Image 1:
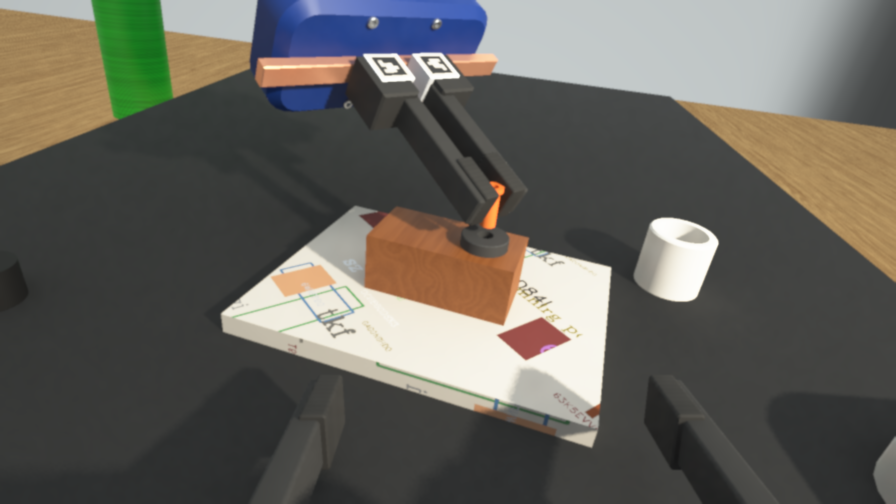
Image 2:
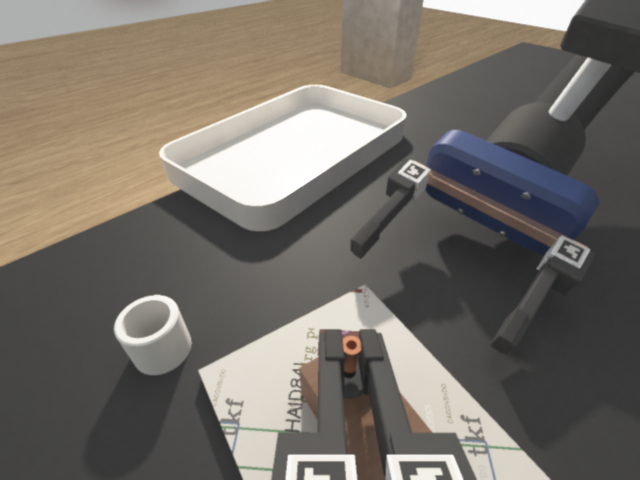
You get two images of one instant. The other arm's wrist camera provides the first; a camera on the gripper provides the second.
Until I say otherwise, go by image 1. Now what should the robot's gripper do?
It's lined up and straight, so slide it straight in.
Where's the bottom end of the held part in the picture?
x=487, y=224
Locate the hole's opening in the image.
x=485, y=234
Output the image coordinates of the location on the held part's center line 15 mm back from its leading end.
x=492, y=191
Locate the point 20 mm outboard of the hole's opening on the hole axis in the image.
x=492, y=191
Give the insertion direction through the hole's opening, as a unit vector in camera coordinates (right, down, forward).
[-0.11, 0.87, 0.48]
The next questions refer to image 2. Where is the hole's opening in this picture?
x=348, y=371
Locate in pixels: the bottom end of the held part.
x=349, y=365
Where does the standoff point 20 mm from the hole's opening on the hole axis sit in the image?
x=351, y=347
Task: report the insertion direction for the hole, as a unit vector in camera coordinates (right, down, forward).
[0.00, 0.74, 0.67]
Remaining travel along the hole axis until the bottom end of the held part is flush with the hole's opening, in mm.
5 mm
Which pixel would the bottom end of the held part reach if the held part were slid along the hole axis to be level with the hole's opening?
x=348, y=371
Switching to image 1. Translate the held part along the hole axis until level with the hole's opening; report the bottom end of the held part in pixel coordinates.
x=485, y=234
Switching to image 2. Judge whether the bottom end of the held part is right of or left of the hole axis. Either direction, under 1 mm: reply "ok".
ok
